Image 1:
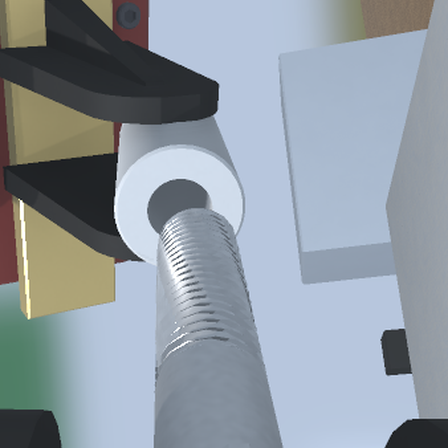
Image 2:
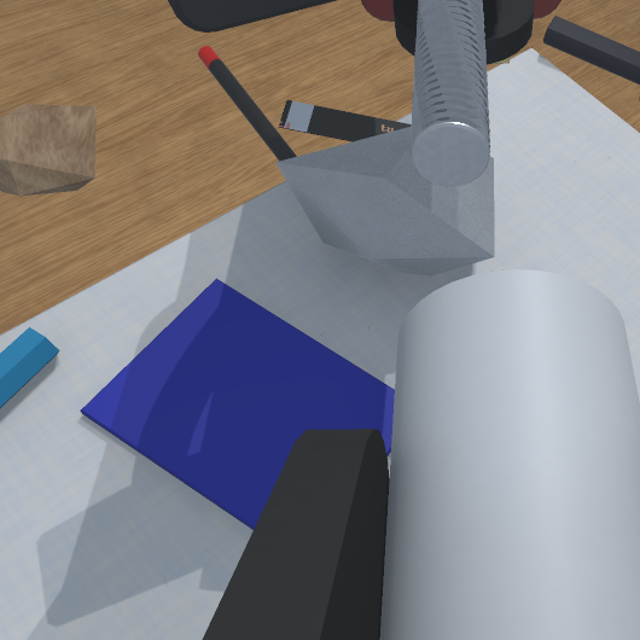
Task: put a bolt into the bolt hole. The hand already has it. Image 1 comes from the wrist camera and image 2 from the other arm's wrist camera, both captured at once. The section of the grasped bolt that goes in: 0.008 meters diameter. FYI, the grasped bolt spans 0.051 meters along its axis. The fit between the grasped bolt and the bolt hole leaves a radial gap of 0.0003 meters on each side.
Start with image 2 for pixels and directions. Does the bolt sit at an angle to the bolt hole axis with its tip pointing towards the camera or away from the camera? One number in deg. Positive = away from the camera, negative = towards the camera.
2
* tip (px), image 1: (196, 243)
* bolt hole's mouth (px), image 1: (179, 210)
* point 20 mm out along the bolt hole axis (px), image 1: (189, 274)
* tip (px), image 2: (450, 157)
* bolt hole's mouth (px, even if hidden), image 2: (510, 342)
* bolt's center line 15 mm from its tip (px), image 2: (450, 66)
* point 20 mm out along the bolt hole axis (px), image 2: (499, 172)
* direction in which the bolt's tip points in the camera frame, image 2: [0.00, 0.82, -0.57]
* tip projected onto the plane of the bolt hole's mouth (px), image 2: (449, 346)
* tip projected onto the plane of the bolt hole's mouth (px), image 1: (183, 176)
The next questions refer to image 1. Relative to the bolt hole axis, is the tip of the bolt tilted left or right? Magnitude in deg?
2° right
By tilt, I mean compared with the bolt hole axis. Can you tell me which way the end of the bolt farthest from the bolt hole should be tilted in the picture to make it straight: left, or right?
Right
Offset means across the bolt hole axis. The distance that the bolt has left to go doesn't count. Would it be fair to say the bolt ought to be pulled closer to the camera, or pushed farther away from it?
pushed
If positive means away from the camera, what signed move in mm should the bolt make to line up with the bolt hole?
+4 mm
